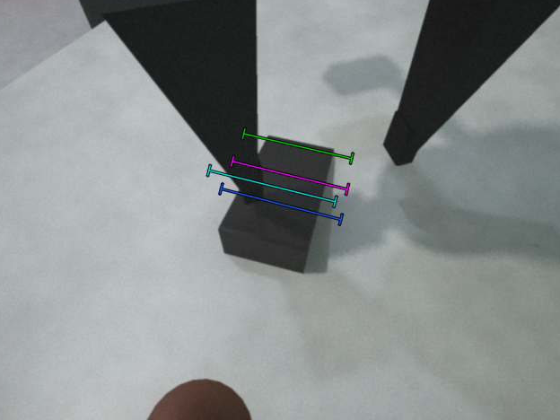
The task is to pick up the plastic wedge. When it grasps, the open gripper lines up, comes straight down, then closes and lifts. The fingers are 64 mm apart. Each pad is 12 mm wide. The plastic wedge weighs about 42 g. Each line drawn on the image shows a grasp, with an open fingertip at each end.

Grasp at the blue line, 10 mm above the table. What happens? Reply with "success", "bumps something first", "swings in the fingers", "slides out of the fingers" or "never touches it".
success
